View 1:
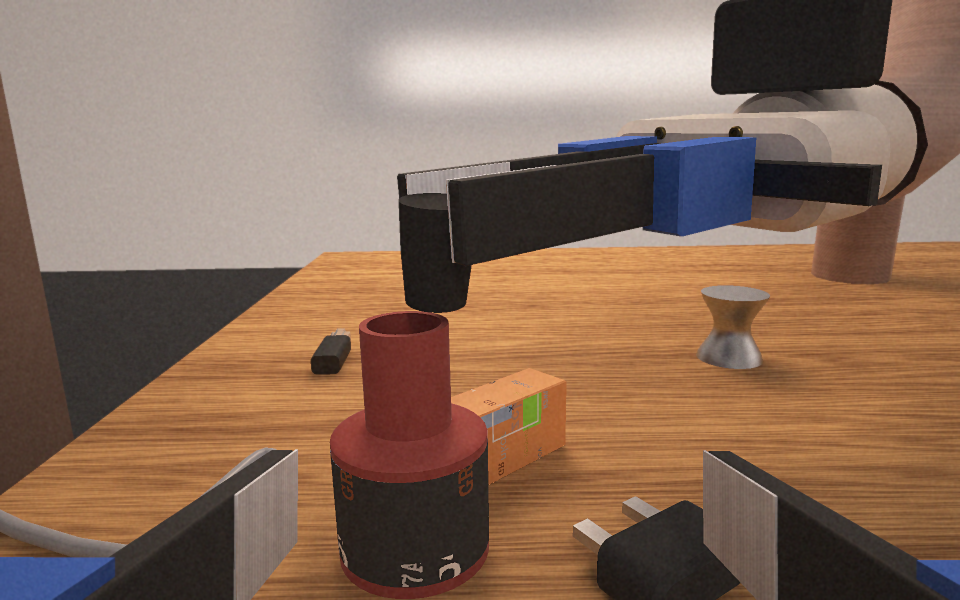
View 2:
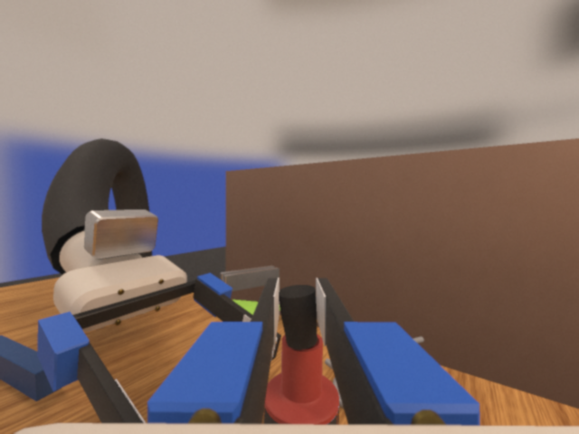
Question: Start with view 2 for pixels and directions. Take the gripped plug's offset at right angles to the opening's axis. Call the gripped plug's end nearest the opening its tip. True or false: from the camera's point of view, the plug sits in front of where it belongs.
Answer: True

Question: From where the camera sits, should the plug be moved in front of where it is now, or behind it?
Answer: behind

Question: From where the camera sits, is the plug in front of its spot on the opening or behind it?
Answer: in front

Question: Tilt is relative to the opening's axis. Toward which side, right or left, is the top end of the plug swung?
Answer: left
